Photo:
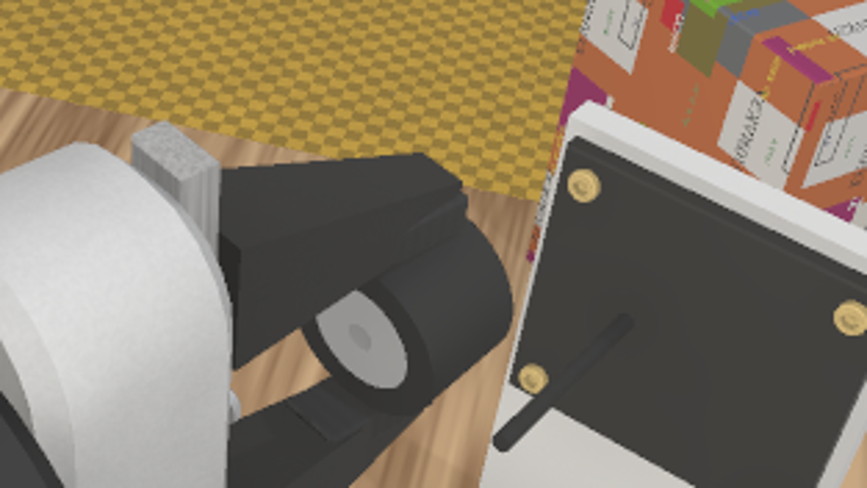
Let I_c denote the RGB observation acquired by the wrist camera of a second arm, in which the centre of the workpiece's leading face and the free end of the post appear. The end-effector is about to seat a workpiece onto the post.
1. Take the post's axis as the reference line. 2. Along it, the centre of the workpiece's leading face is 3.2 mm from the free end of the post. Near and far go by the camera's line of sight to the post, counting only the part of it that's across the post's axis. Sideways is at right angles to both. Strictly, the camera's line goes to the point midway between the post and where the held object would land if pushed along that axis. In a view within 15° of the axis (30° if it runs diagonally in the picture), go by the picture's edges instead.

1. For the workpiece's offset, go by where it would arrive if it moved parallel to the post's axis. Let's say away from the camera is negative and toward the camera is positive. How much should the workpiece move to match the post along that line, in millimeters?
-20.6 mm
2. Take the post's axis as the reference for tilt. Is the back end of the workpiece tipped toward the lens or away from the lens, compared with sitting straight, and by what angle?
Away from the lens, 10°
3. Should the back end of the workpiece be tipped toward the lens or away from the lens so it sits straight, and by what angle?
Toward the lens, 10°
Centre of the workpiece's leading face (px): [443, 269]
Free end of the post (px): [500, 443]
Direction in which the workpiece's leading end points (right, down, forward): [0.68, -0.59, 0.44]
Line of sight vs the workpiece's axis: 55 degrees
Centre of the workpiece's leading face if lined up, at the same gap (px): [490, 453]
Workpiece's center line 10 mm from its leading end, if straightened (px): [407, 299]
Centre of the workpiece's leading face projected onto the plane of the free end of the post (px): [455, 260]
